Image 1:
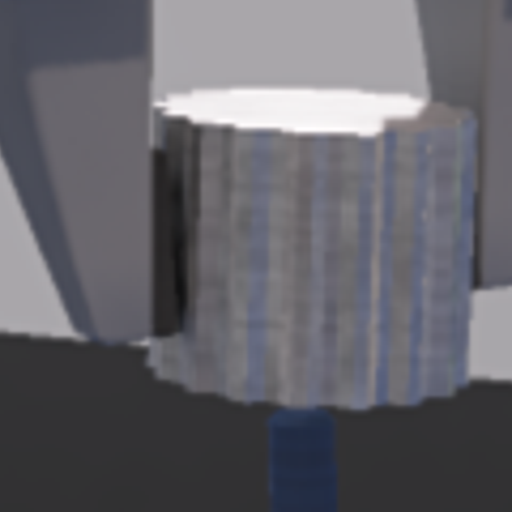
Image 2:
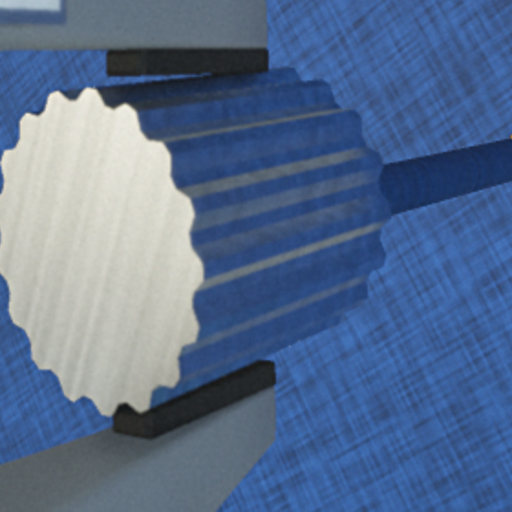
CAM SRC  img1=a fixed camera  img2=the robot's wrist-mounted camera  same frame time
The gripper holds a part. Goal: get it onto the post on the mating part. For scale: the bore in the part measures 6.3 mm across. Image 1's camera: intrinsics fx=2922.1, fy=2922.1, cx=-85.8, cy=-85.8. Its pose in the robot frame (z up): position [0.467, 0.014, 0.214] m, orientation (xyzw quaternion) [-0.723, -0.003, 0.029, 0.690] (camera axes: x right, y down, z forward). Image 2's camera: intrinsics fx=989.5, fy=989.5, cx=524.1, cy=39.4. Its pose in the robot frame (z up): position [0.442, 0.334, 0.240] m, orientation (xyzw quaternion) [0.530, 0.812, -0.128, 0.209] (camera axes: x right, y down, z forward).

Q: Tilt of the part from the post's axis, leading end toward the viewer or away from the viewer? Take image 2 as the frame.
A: Toward
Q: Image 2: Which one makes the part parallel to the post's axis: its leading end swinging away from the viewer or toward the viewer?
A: Away
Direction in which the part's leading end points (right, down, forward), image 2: [0.51, -0.06, 0.86]
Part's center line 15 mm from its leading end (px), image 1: (311, 204)
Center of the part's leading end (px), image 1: (307, 370)
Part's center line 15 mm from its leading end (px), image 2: (170, 230)
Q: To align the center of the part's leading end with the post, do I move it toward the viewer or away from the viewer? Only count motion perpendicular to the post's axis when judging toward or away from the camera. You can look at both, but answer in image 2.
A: Toward
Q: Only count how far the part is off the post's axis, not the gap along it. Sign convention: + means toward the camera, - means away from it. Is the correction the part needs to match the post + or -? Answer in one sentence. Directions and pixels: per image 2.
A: The correction is +.
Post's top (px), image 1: (300, 411)
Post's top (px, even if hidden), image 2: (334, 202)
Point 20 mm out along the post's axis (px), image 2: (193, 237)
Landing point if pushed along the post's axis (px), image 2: (313, 193)
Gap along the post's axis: 4.4 mm
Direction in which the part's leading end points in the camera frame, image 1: [-0.02, 1.00, 0.07]
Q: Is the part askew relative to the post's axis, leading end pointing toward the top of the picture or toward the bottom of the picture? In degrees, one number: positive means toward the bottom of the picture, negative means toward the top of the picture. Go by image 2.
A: -2
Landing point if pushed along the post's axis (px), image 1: (308, 419)
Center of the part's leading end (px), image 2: (285, 199)
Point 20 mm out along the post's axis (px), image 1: (293, 192)
